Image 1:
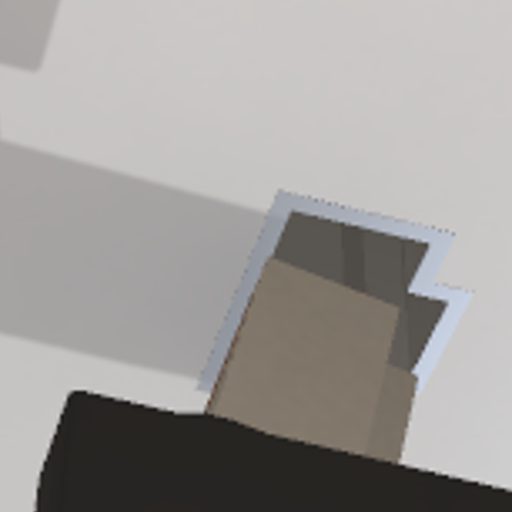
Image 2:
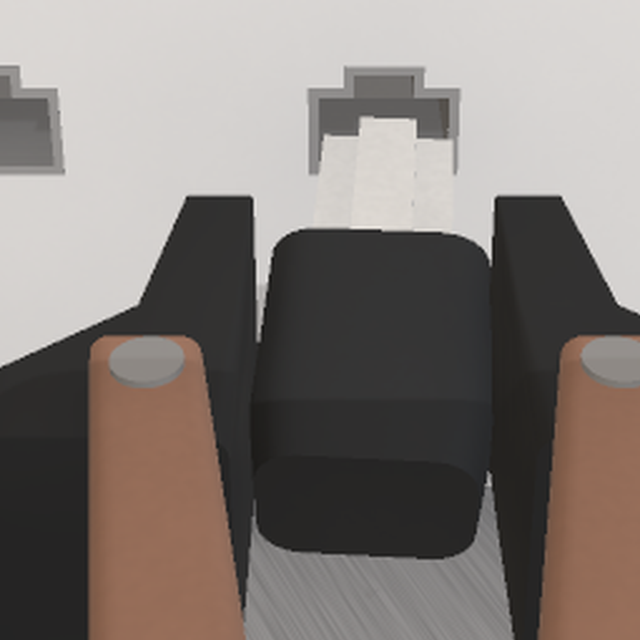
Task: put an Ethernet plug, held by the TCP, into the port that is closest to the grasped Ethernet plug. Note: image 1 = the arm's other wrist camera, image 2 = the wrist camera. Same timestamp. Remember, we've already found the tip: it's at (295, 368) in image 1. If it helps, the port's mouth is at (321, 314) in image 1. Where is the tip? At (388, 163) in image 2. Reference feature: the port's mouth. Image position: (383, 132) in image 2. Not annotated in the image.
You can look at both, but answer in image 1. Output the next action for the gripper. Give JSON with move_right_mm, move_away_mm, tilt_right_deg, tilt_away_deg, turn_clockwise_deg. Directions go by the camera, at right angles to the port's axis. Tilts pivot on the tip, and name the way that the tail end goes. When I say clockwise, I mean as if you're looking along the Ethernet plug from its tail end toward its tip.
{"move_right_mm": 1.3, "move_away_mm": 0.1, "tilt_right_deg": 11, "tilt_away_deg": 8, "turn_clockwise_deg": 0}
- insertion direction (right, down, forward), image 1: [-0.03, -0.71, 0.70]
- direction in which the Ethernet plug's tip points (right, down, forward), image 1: [0.16, -0.60, 0.78]
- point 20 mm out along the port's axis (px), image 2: (389, 242)
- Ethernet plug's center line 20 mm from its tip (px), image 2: (377, 325)
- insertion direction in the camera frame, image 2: [0.00, -0.43, 0.90]
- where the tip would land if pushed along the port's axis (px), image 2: (387, 144)
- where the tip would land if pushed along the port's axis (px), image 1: (294, 313)
